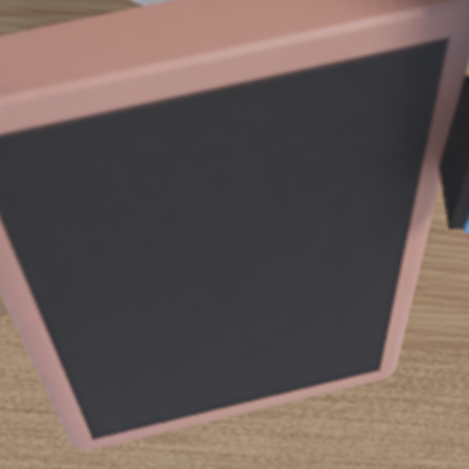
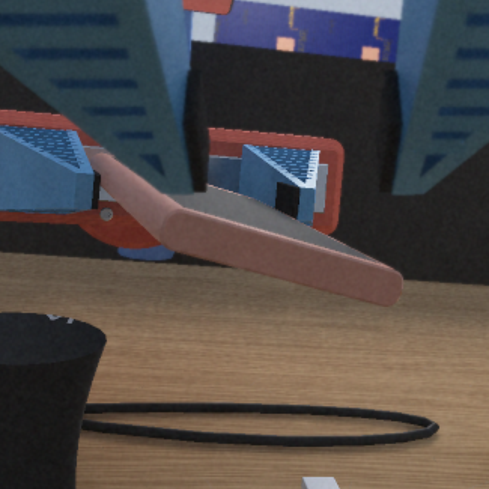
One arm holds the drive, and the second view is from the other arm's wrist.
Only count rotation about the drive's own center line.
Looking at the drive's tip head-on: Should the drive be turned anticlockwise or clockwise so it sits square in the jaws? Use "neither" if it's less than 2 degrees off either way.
anticlockwise

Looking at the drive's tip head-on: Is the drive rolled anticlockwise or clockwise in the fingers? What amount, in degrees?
13 degrees clockwise

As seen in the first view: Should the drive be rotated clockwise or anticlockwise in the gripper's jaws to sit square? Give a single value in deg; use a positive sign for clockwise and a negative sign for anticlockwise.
13

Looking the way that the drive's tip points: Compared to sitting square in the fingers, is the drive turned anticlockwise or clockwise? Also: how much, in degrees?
13 degrees anticlockwise
